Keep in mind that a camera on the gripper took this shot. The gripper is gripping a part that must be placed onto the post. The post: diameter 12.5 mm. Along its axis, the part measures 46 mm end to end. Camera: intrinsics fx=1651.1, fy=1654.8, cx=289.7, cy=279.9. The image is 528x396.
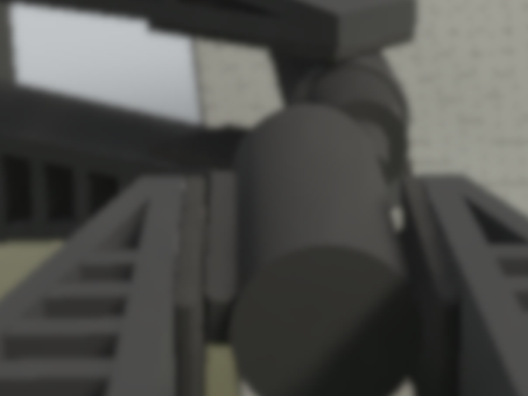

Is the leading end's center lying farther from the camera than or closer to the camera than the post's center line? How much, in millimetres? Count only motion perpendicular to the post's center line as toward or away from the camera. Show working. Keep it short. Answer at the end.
Leading end at (305, 175), post at (369, 168)
Gap along the axis ≈ 2.3 mm
Pushed straight on, it lands at (304, 169)
Its miss has a component of 20.4 px closer to the camera
Scale that way ≈ 8.79 px/mm
Offset = 20.4 / 8.79 = 2.3 mm
So: Closer, 2.3 mm
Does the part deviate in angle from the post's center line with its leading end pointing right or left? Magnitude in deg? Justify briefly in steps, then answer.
Leading end at (305, 175)
30 mm back along its center line: (317, 270)
If it were straight, that would be at (329, 263)
The difference has a component of 12.9 px left
At about 10.97 px/mm, that's 12.9 / 10.97 = 1.2 mm
Its rear end leans asin(1.2 / 30) = 2° that way, so its leading end points right
So: Right, 2 deg
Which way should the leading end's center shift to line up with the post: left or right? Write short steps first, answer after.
Leading end at (305, 175), post at (369, 168)
Gap along the axis ≈ 2.3 mm
Pushed straight on, it lands at (304, 169)
Its miss has a component of 62.4 px left
Scale that way ≈ 9.13 px/mm
Offset = 62.4 / 9.13 = 6.8 mm
So: Right
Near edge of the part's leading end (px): (282, 107)
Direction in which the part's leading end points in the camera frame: [-0.03, -0.35, 0.94]
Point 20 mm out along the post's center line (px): (391, 222)
